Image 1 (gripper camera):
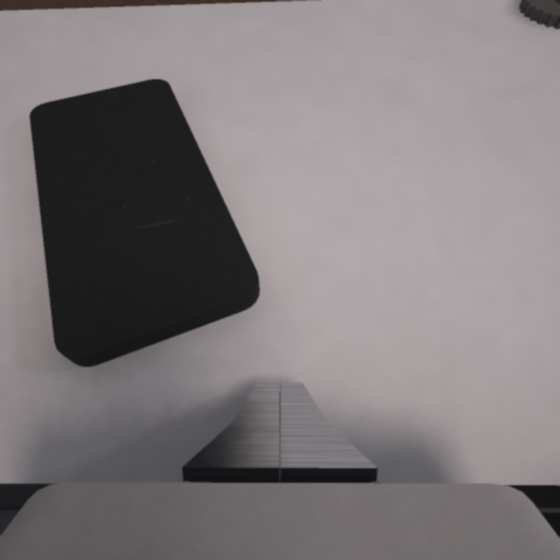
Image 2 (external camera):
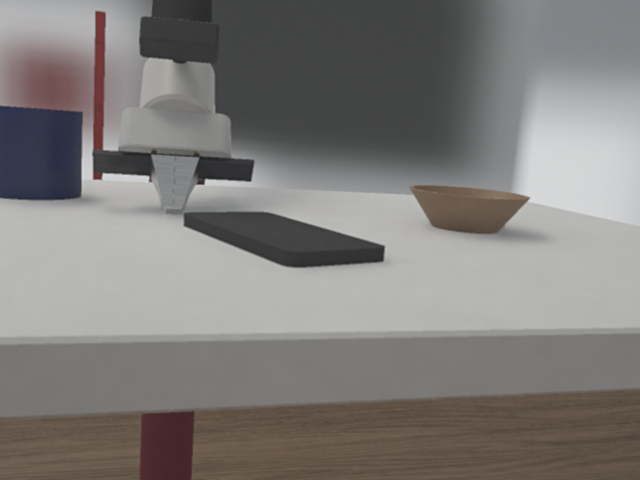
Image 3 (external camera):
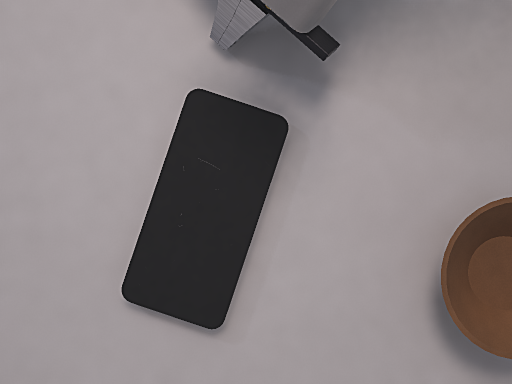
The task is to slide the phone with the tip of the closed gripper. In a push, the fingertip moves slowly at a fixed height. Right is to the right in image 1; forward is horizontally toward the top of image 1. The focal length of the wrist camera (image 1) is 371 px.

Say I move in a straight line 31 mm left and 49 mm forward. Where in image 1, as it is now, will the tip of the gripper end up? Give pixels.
(202, 266)

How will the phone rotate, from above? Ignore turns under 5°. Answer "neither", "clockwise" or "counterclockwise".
neither

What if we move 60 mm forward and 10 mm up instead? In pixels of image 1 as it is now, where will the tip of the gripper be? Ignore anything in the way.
(280, 228)

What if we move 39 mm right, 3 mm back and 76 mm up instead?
(548, 272)

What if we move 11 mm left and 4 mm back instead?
(245, 403)
